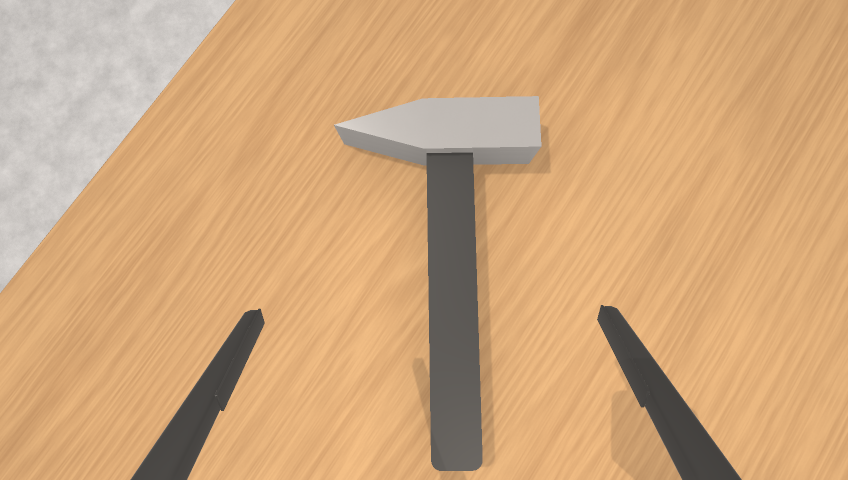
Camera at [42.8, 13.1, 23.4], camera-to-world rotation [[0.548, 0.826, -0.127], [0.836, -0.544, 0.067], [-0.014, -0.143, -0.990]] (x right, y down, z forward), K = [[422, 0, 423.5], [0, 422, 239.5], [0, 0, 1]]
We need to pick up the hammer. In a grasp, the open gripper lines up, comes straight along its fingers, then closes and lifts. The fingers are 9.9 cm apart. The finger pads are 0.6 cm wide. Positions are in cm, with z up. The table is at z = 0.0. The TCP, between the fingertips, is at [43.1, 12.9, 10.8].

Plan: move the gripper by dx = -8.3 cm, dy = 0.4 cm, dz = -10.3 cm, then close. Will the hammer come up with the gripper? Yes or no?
No

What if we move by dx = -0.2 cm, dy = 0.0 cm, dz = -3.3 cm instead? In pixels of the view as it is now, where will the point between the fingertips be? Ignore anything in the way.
[427, 307]

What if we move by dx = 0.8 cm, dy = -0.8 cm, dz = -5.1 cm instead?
[424, 336]

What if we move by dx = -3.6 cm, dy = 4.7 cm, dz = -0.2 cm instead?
[490, 135]

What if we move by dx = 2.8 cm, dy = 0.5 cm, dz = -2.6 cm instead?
[485, 372]

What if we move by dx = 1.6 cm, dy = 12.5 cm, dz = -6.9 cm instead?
[669, 192]

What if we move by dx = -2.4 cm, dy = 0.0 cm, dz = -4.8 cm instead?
[397, 260]
